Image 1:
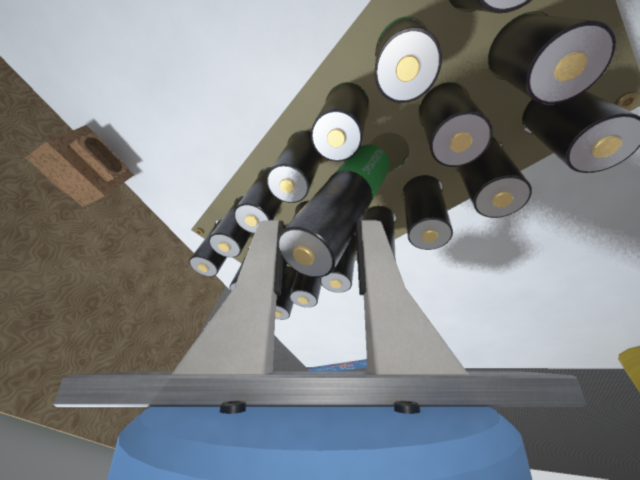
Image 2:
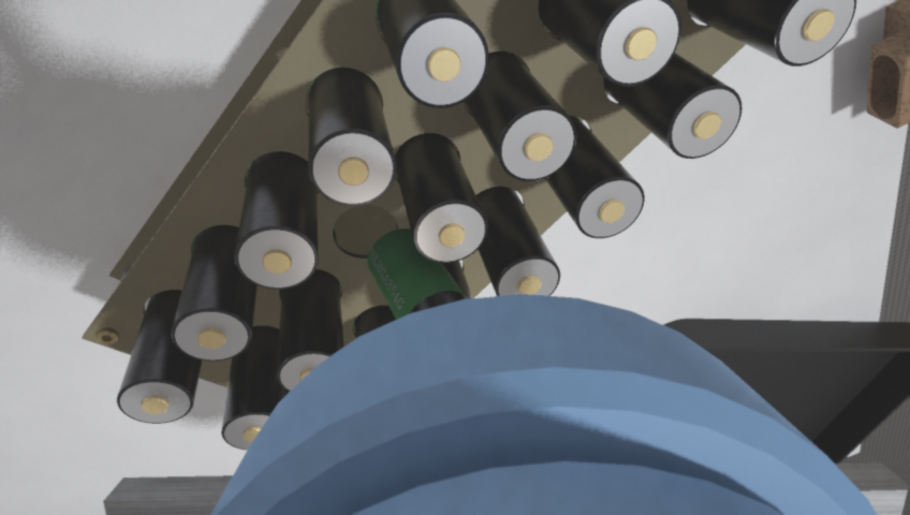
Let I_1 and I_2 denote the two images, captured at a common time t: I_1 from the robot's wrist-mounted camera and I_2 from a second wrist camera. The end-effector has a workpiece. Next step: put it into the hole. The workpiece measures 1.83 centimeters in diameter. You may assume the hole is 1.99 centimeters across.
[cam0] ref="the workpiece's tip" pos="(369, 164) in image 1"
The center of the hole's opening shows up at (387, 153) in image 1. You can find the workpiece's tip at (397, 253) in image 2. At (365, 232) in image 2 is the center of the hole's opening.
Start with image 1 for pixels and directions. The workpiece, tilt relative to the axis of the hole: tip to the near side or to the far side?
Far side
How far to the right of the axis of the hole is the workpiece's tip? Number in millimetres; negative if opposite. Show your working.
Tip at (369, 164), hole at (387, 153)
Gap along the axis ≈ 12.7 mm
Pushed straight in, it lands at (370, 152)
Its miss has a component of 16.8 px left
Scale that way ≈ 2.11 px/mm
Offset = 16.8 / 2.11 = 8.0 mm
So: -8.0
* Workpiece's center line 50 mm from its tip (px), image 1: (325, 225)
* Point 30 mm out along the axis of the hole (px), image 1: (387, 185)
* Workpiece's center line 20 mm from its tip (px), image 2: (424, 298)
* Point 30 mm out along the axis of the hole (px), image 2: (375, 297)
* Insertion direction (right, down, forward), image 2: [-0.21, -0.61, 0.77]
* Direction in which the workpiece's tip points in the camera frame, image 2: [-0.43, -0.59, 0.68]
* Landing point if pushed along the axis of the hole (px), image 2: (391, 229)
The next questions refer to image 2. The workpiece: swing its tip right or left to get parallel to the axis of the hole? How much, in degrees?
Right, 14°
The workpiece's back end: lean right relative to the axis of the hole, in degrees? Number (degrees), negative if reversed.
14
